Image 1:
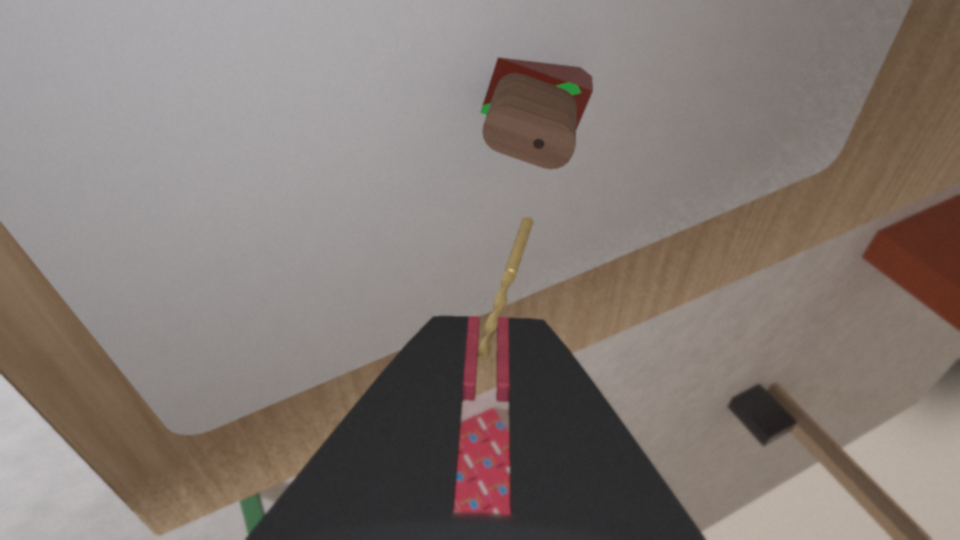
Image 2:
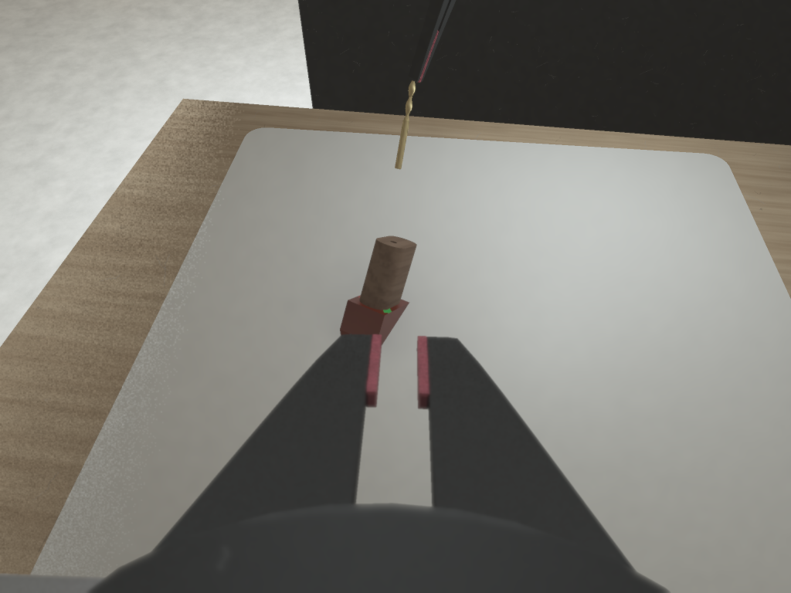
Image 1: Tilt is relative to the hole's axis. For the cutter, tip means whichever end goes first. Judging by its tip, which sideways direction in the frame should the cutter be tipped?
Left
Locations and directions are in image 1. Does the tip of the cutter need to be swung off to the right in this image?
No.
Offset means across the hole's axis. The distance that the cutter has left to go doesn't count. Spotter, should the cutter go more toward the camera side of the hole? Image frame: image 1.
Yes
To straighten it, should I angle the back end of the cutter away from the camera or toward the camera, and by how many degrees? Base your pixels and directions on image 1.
Toward the camera, 7 degrees
